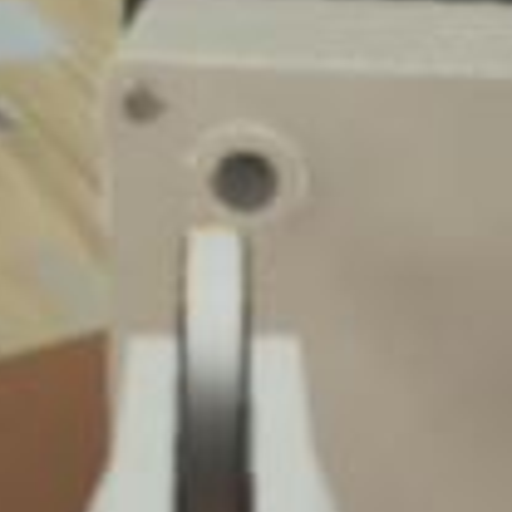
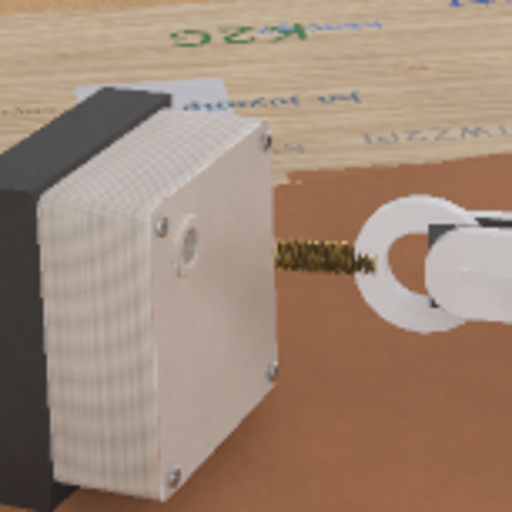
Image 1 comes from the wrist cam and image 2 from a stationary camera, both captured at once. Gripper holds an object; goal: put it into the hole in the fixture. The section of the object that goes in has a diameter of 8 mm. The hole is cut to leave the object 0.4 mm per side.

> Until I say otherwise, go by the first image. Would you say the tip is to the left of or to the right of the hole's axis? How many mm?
left, 1 mm

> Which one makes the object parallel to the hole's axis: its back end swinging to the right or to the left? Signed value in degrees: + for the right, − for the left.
-7

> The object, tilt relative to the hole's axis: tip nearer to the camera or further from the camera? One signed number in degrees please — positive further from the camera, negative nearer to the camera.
+2

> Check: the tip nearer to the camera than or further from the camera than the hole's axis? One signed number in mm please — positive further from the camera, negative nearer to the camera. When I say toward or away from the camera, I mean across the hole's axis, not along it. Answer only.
-1

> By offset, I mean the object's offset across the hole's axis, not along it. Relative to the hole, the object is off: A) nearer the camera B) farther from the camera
A

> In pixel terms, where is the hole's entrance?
(244, 185)

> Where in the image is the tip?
(214, 249)

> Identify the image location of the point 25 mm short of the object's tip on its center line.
(213, 349)

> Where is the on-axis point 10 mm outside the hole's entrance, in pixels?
(234, 216)

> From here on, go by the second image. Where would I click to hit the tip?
(276, 253)

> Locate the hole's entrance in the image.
(191, 246)

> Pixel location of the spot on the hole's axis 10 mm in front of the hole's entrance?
(229, 251)

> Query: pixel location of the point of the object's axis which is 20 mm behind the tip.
(359, 259)

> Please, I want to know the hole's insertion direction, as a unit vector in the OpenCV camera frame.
[-0.90, -0.08, 0.44]

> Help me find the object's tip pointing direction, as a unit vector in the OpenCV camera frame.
[-0.95, -0.04, 0.32]

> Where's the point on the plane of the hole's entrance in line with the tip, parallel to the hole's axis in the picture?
(189, 242)

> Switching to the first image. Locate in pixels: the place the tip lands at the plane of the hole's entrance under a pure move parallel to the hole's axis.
(239, 174)

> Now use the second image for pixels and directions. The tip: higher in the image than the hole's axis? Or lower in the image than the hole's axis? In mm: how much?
higher, 1 mm
